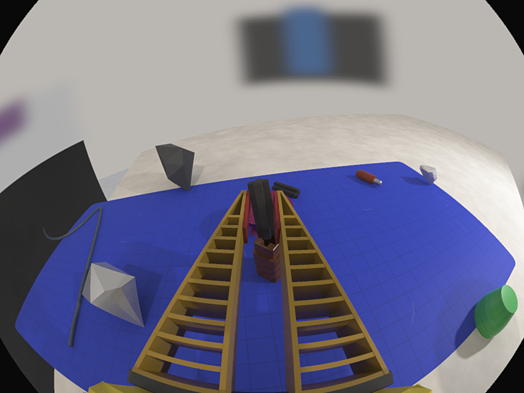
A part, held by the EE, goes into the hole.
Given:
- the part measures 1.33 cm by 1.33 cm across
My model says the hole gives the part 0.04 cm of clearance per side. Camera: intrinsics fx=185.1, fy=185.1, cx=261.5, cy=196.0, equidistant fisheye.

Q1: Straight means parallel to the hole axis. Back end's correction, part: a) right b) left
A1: a
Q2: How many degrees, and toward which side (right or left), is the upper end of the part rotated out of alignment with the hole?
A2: 4° to the left
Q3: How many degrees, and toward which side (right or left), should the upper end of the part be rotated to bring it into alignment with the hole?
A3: 4° to the right
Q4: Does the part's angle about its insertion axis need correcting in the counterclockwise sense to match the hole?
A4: No.
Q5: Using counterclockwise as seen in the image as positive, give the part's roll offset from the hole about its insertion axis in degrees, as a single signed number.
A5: 35
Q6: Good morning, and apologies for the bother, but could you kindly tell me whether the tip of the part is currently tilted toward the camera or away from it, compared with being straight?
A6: Toward
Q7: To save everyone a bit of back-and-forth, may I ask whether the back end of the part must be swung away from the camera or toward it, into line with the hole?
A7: Toward
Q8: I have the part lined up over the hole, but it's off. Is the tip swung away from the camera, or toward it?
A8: Toward the camera.
